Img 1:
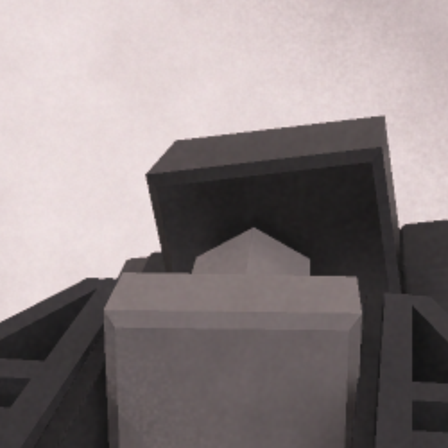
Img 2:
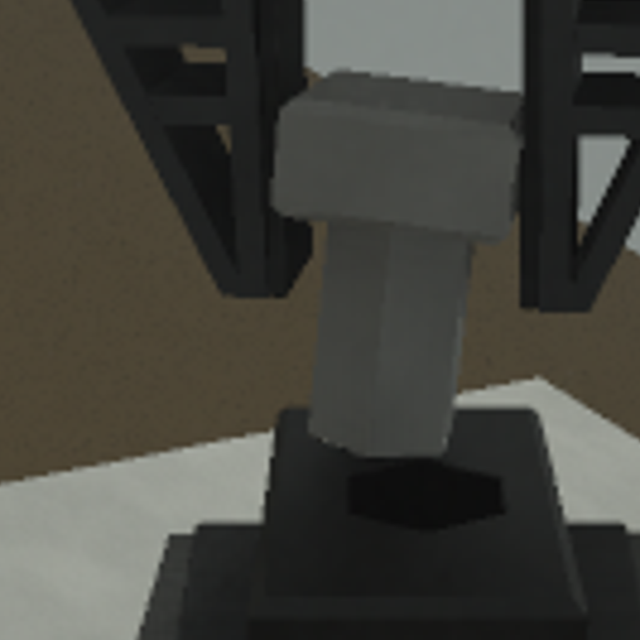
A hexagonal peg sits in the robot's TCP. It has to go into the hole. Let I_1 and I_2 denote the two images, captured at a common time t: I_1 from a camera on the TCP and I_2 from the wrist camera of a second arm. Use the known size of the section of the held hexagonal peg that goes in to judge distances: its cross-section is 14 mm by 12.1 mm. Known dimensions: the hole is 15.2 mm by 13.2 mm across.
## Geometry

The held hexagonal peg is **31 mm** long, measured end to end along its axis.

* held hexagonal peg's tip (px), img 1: (253, 287)
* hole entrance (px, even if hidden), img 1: (302, 350)
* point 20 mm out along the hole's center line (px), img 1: (281, 447)
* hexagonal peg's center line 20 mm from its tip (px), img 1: (241, 369)
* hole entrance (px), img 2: (425, 494)
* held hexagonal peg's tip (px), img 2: (380, 433)
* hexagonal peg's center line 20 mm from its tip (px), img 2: (403, 219)
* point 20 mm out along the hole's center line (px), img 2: (428, 271)
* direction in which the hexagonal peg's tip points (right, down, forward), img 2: [-0.10, 0.95, 0.31]
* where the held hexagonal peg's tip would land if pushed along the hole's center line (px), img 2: (380, 453)
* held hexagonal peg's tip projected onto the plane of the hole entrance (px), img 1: (256, 280)
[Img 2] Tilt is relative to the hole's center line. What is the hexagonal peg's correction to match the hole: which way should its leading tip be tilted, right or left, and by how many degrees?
Right, 6 degrees
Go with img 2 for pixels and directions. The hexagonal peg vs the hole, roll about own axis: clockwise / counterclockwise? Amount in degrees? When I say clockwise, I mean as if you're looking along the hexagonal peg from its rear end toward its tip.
10° clockwise
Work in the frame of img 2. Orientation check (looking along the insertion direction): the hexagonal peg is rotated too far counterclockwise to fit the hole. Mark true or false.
False
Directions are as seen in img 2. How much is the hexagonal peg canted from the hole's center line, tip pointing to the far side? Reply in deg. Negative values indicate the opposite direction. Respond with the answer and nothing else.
-1
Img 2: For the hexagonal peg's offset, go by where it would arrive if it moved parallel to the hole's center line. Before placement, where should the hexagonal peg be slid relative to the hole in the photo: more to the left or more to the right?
It should be slid more to the right.
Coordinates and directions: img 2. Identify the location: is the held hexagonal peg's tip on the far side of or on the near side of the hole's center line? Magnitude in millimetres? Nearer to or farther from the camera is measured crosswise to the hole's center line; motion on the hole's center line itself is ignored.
9.0 mm to the far side
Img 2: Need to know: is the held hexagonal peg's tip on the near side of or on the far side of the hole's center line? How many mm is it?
9.0 mm to the far side
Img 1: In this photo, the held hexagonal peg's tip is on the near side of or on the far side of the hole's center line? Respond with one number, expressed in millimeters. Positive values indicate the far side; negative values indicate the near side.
-6.7
